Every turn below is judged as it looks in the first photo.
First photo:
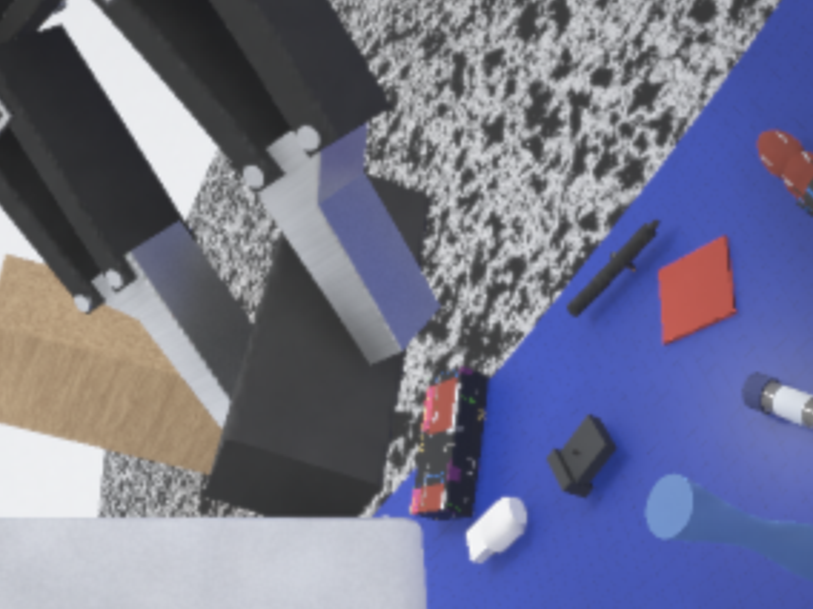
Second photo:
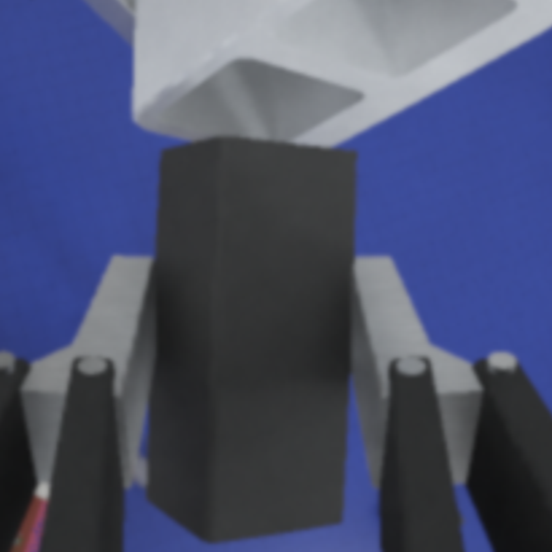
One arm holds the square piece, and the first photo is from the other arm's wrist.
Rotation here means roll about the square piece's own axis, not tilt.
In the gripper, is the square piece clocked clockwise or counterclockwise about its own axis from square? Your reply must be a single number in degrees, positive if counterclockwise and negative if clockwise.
29
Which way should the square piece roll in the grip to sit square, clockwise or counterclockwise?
Clockwise
